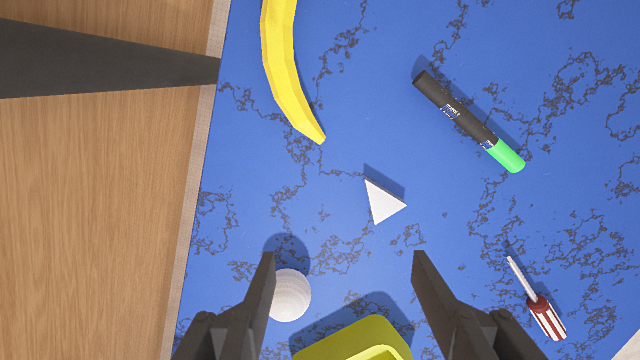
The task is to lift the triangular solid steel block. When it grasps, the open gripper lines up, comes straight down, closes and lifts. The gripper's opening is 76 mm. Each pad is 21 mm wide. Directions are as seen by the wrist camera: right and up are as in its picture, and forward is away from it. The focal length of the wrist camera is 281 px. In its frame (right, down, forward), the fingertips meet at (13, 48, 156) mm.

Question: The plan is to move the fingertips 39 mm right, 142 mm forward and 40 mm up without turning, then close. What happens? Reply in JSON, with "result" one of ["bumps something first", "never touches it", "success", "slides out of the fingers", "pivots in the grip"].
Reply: {"result": "success"}
